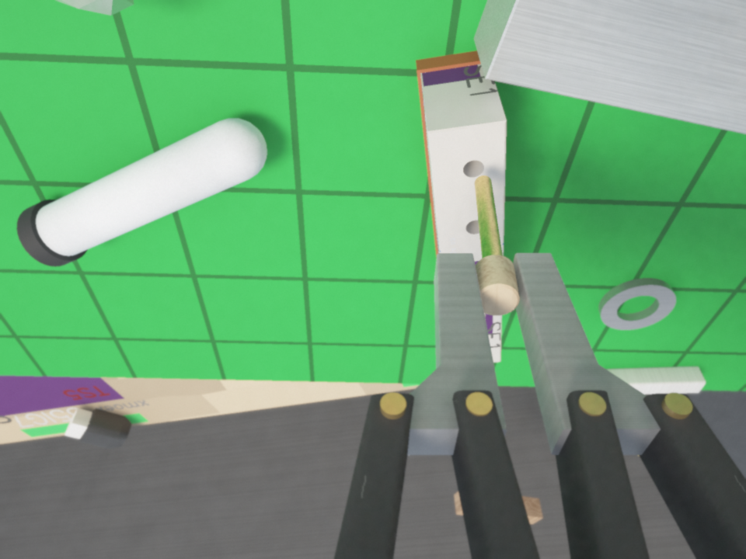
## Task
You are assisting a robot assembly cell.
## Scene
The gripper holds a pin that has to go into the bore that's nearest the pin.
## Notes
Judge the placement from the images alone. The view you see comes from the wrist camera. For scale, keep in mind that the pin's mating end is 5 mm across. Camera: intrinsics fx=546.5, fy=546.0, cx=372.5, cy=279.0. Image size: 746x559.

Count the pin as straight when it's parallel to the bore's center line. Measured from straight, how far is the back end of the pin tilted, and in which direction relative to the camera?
10°, toward the camera
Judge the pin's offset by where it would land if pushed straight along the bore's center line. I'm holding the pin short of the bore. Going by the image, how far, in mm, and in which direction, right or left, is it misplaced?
1.9 mm, right
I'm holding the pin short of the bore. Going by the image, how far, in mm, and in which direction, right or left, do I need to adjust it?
1.9 mm, left
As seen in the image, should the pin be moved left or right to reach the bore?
Left
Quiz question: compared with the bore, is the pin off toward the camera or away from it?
Toward it
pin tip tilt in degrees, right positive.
3
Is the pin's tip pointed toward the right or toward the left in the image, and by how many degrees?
Toward the right, 3°
